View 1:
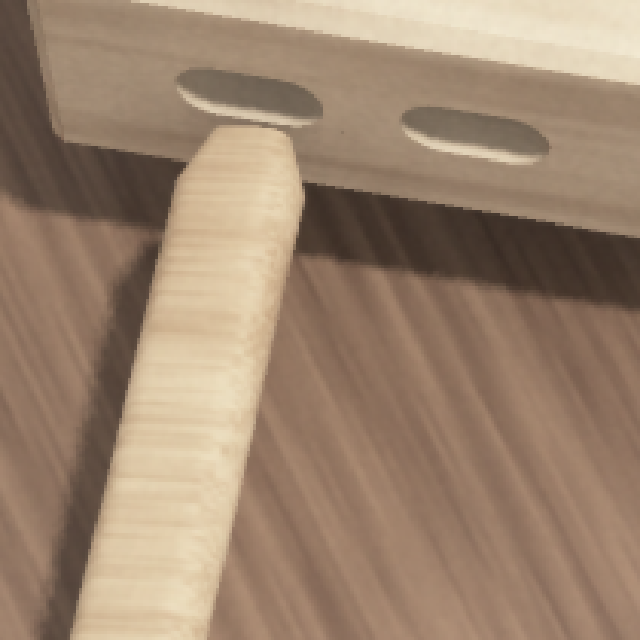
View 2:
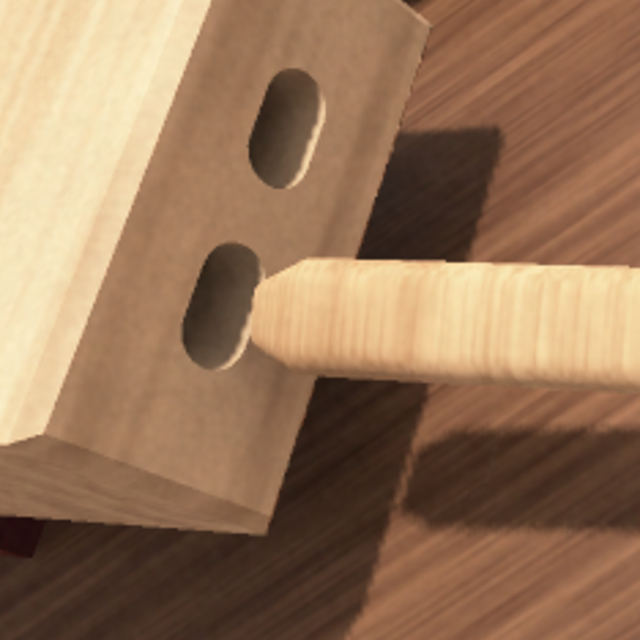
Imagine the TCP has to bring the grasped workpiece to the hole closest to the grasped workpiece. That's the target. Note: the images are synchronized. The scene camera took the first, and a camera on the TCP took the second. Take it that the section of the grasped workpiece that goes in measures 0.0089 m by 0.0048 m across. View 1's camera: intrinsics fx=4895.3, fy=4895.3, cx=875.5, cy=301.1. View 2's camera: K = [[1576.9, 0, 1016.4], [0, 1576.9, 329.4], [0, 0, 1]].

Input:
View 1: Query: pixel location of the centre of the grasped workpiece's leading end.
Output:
(252, 136)

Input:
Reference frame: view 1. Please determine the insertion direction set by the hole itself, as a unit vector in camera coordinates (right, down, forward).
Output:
[0.16, -0.86, 0.48]

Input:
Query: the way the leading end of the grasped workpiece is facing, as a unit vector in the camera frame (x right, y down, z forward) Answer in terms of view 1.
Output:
[0.16, -0.91, 0.38]

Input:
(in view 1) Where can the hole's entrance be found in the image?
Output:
(249, 97)

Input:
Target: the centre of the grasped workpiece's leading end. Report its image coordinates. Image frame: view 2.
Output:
(265, 314)

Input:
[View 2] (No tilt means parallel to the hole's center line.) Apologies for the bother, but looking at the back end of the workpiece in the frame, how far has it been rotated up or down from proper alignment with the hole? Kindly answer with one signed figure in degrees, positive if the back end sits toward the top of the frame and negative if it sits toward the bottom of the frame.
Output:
-1.9°

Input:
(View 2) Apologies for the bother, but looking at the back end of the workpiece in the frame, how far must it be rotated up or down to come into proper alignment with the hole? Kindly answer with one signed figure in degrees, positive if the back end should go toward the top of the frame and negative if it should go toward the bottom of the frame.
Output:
+1.9°

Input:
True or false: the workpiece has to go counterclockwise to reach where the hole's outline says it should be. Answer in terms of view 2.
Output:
False.

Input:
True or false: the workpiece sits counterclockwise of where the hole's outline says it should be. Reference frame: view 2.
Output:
True.

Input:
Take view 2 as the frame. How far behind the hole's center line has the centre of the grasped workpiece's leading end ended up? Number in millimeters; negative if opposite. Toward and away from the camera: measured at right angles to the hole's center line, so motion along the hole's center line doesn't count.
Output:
+2

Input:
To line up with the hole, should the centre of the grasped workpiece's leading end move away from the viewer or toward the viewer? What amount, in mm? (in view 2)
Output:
Toward, 2 mm

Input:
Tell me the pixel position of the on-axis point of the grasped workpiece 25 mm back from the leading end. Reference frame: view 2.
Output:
(551, 326)

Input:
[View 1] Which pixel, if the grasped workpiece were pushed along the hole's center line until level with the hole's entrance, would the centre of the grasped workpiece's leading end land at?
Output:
(257, 117)

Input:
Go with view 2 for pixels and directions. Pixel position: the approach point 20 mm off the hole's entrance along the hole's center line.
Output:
(430, 305)

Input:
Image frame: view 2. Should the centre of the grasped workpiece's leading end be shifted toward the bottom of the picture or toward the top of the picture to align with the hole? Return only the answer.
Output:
Up

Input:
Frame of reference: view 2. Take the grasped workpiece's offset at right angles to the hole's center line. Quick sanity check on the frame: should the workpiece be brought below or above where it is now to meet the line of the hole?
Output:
Above

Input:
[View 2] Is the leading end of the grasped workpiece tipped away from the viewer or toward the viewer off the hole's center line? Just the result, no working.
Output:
Toward

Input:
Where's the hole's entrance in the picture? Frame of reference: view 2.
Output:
(224, 305)

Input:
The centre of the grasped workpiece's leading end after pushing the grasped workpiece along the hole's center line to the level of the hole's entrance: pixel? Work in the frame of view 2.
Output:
(252, 314)

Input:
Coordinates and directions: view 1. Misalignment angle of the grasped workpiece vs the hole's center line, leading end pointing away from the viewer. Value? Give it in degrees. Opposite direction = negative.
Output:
-6.3

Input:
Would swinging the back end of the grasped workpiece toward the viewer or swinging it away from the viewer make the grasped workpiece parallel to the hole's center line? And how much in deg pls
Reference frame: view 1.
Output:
Toward, 6.3°

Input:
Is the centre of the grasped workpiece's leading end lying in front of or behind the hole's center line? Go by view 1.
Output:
Behind
